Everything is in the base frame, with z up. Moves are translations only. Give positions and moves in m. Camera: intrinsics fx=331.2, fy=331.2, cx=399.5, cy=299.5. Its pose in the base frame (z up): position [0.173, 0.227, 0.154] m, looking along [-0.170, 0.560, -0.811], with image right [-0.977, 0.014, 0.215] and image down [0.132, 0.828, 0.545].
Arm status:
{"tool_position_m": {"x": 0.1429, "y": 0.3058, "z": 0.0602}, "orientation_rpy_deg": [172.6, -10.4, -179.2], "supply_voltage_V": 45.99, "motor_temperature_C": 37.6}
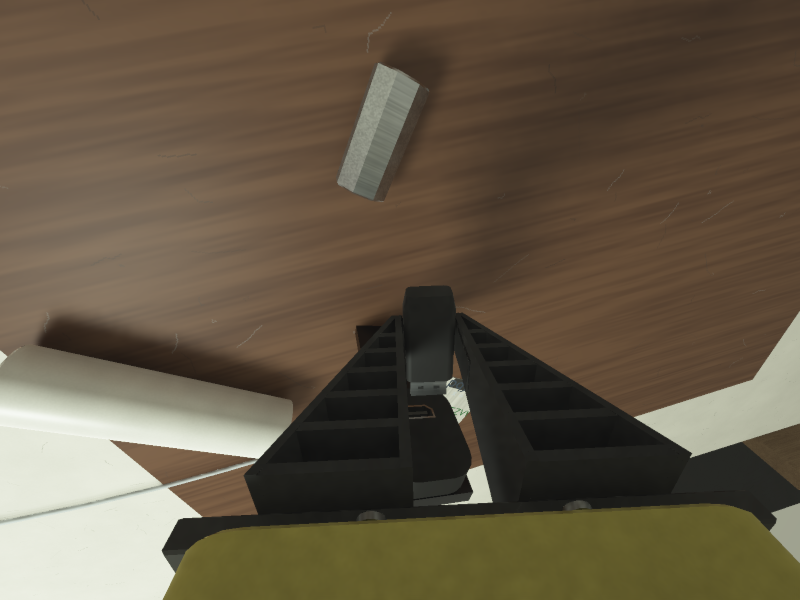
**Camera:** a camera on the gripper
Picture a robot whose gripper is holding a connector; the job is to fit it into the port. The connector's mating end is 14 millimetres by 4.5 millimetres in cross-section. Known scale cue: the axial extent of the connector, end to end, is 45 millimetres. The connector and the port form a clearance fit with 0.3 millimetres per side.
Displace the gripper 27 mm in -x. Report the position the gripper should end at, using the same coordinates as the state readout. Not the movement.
{"x": 0.1159, "y": 0.3058, "z": 0.0602}
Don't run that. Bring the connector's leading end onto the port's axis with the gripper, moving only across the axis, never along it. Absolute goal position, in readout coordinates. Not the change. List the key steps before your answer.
Now at {"x": 0.1429, "y": 0.3058, "z": 0.0602}
Move by {"x": 0.0043, "y": -0.0009, "z": 0.0024}
x: 0.1429 + 0.0043 = 0.1472
y: 0.3058 - 0.0009 = 0.3049
z: 0.0602 + 0.0024 = 0.0626
Answer: {"x": 0.1472, "y": 0.3049, "z": 0.0626}
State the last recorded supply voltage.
45.99 V
